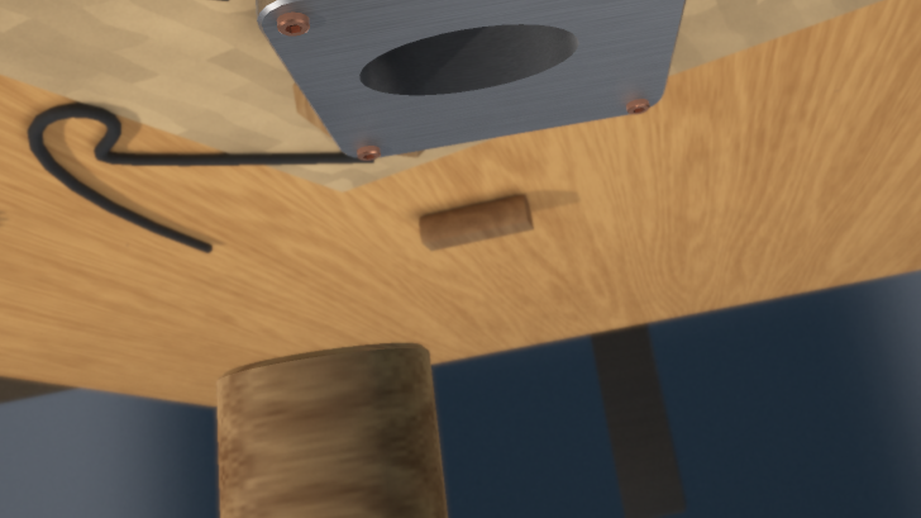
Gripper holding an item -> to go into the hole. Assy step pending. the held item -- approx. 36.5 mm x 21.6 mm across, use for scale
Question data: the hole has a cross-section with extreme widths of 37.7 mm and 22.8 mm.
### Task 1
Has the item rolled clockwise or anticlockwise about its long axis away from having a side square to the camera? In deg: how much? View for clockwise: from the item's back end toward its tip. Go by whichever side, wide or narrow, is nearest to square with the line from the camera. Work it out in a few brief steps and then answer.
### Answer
Across its tip, its midline runs from (227, 375) to (420, 345)
Square to the camera, that would run from (221, 372) to (421, 349)
So it's rolled about 14° anticlockwise
So: 14 degrees anticlockwise
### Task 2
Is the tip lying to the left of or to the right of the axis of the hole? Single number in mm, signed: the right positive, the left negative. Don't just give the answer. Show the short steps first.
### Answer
Tip at (323, 360), hole at (469, 61)
Gap along the axis ≈ 42.4 mm
Pushed straight in, it lands at (304, 133)
Its miss has a component of 172.3 px to the left
Scale that way ≈ 5.64 px/mm
Offset = 172.3 / 5.64 = 30.5 mm
So: -30.5
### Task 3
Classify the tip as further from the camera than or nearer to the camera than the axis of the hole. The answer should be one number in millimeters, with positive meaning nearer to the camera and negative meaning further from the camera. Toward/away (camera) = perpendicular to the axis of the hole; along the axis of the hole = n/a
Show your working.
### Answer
Tip at (323, 360), hole at (469, 61)
Gap along the axis ≈ 42.4 mm
Pushed straight in, it lands at (304, 133)
Its miss has a component of 53.2 px further from the camera
Scale that way ≈ 2.41 px/mm
Offset = 53.2 / 2.41 = 22.1 mm
So: -22.1
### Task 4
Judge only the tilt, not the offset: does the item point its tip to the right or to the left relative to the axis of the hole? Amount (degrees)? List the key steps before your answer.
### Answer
Tip at (323, 360)
20 mm back along its center line: (332, 483)
If it were straight, that would be at (333, 483)
The difference has a component of 1.8 px to the left
At about 6.27 px/mm, that's 1.8 / 6.27 = 0.3 mm
Its back end leans asin(0.3 / 20) = 1° that way, so its tip points to the right
So: 1 degree right
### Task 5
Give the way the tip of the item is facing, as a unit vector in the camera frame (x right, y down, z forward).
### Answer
[-0.14, -0.92, 0.36]
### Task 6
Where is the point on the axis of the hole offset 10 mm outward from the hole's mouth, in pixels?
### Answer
(478, 115)
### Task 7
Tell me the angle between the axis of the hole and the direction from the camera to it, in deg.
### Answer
63
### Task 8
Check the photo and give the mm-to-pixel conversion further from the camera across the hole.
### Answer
2.8
